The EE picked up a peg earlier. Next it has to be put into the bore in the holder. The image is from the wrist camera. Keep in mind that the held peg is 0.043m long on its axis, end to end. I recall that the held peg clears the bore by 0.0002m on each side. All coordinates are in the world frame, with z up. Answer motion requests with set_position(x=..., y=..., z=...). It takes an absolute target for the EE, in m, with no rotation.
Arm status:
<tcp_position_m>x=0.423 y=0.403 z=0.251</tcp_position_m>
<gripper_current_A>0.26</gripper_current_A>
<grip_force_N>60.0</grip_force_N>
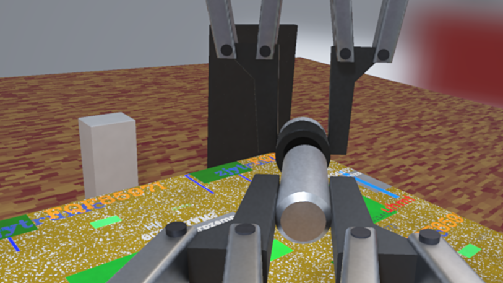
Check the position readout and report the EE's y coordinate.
0.403 m
